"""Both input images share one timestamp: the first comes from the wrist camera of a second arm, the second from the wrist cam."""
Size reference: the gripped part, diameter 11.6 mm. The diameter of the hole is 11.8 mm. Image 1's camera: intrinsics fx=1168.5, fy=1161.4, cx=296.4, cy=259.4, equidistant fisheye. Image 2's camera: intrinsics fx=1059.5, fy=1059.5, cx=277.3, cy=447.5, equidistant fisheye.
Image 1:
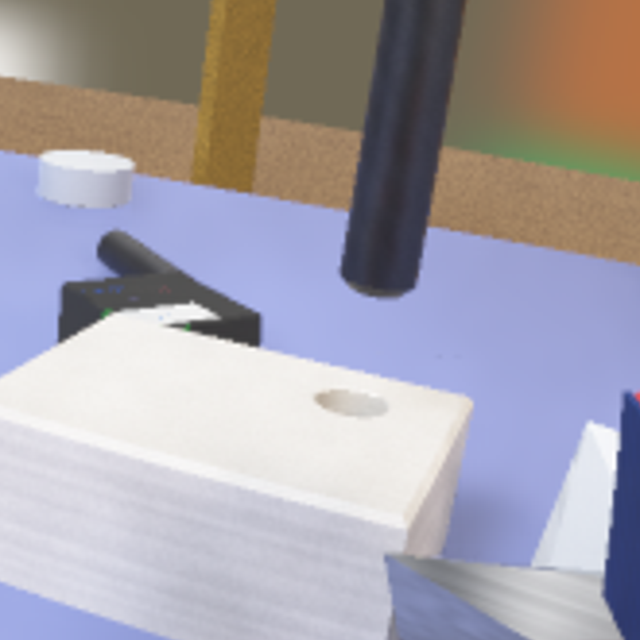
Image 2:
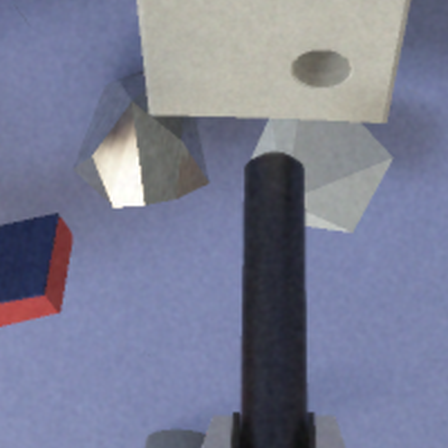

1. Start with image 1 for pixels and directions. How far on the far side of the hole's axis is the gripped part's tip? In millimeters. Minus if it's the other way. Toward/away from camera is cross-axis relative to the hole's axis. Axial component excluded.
-9
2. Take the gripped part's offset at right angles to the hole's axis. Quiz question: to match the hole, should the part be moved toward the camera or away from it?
Away from it
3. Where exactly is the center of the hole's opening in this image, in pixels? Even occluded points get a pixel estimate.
x=351, y=401
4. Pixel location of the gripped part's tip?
x=376, y=290
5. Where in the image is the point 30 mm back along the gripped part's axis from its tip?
x=410, y=90
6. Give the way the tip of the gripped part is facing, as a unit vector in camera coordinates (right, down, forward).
[-0.15, 0.96, 0.25]
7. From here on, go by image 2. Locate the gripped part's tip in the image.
x=274, y=163
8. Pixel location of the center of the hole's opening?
x=321, y=70
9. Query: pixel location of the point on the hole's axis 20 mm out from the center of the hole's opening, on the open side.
x=321, y=149
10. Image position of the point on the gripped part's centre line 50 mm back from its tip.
x=274, y=404
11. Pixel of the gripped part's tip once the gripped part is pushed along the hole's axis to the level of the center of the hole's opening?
x=277, y=77
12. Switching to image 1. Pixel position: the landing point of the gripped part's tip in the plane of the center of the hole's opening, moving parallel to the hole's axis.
x=354, y=424
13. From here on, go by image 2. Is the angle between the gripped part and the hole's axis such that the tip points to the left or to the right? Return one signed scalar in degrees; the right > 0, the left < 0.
-1
